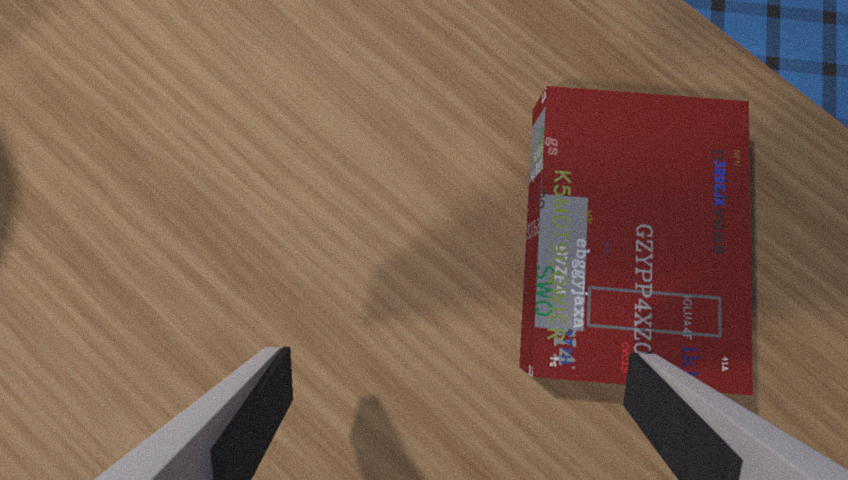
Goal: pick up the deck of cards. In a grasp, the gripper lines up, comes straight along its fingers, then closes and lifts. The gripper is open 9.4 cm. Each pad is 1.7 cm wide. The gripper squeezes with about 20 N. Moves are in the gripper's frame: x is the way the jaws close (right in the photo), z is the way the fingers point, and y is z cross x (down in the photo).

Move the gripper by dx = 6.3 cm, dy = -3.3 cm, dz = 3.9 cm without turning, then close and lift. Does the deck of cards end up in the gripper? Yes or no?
Yes

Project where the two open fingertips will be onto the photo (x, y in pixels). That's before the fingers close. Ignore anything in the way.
[498, 234] and [766, 238]

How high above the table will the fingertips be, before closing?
0.9 cm
